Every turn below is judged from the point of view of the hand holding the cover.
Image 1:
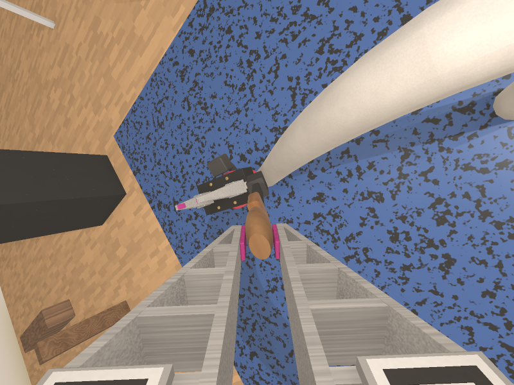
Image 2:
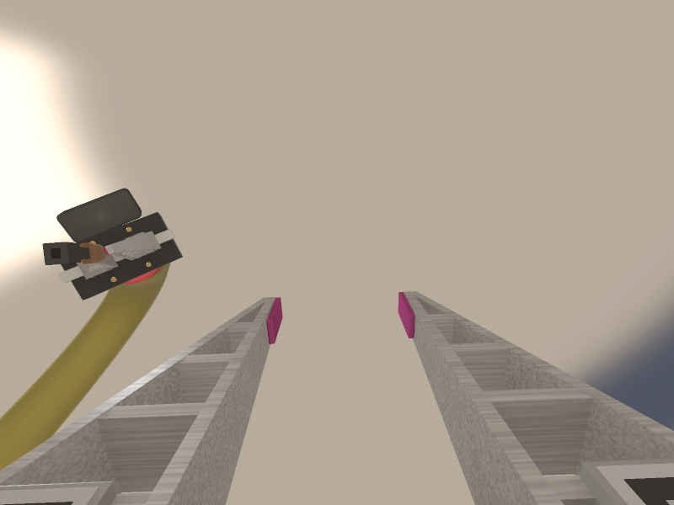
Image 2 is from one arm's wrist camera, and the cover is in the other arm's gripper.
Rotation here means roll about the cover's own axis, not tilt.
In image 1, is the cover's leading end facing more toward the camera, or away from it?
Away
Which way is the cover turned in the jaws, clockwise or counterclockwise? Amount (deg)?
Counterclockwise, 20°
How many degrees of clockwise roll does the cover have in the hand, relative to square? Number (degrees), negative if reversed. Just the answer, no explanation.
-20
